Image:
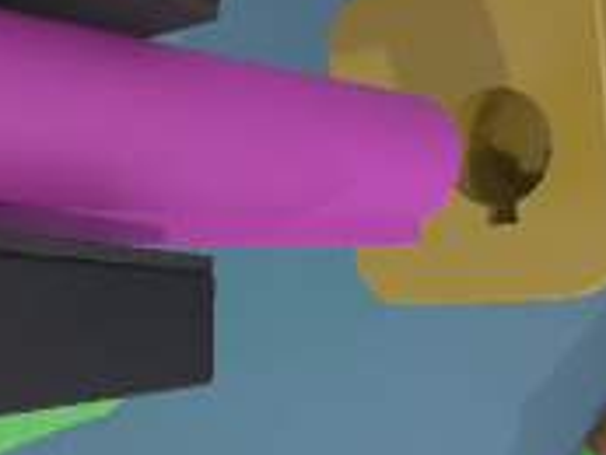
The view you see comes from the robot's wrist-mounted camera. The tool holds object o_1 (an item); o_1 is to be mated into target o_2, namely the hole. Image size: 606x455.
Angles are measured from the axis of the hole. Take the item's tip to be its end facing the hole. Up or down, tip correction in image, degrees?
Up 7°

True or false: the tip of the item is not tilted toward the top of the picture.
True

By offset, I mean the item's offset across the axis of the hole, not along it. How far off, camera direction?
2 mm too far from the camera.

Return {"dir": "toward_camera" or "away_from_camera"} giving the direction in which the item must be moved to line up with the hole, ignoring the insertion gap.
{"dir": "toward_camera"}
